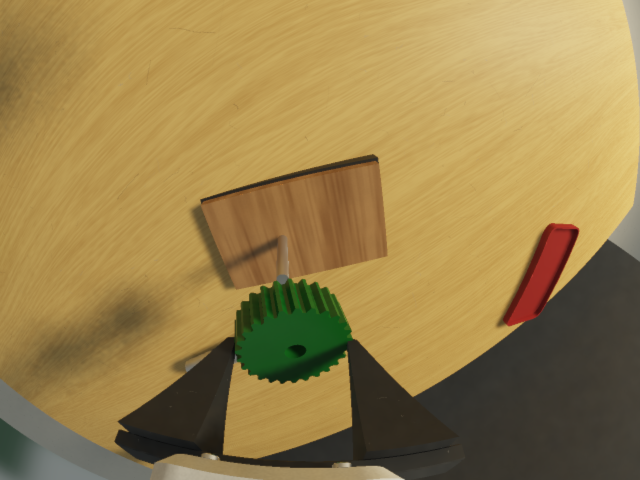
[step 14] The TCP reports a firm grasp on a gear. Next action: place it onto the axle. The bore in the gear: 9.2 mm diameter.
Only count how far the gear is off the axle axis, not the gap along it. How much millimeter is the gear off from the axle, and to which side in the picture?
2 mm to the right
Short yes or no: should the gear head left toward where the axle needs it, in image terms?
Yes
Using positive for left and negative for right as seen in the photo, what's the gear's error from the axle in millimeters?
-2 mm
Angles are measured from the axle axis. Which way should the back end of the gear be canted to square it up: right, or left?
It should be canted left.
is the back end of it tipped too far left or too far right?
right
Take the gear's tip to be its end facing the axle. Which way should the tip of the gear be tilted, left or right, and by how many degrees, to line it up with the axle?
Right, 7 degrees
